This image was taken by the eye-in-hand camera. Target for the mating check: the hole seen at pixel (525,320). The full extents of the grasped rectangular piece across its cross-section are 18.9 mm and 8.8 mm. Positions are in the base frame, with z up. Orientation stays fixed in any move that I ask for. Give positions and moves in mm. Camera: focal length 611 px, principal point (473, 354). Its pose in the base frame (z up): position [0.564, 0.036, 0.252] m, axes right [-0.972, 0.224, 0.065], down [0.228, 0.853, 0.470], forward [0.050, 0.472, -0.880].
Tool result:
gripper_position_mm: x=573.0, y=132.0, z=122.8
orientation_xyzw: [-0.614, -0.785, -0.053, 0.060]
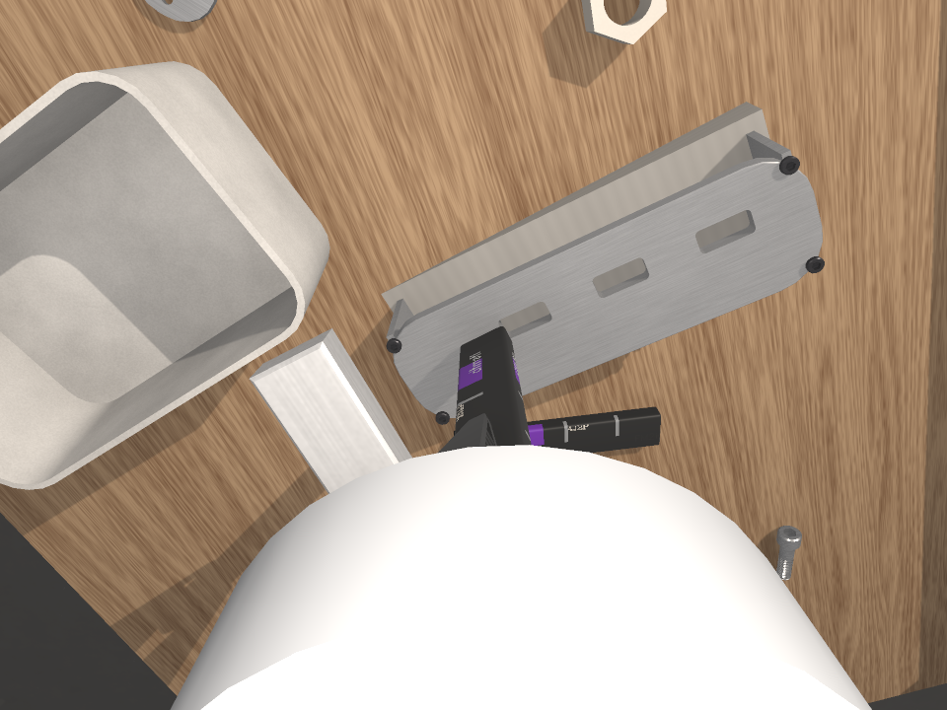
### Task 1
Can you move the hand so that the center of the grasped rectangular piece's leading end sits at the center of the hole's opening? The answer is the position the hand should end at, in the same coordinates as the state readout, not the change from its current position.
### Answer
x=556.5, y=126.3, z=121.4
